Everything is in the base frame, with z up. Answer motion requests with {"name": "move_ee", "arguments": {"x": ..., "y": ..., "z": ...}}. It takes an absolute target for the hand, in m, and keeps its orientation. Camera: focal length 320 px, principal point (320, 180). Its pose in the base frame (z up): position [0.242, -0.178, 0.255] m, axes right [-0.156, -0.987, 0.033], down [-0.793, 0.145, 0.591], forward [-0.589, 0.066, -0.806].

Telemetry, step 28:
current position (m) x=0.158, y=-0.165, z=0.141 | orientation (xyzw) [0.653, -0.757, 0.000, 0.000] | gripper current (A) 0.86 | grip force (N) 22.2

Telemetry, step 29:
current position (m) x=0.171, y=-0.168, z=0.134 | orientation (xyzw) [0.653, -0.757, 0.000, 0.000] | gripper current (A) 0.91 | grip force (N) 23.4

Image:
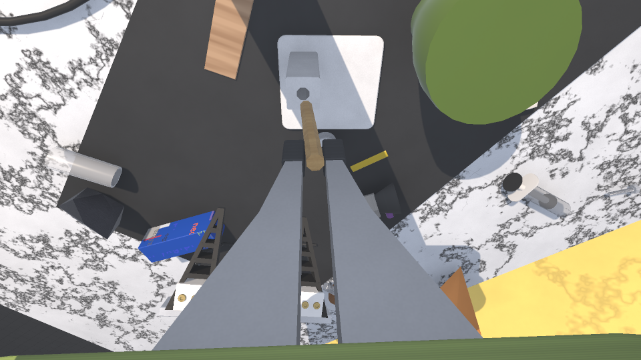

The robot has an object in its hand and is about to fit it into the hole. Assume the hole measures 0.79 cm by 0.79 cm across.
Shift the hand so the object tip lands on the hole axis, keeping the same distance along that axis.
{"name": "move_ee", "arguments": {"x": 0.175, "y": -0.167, "z": 0.134}}
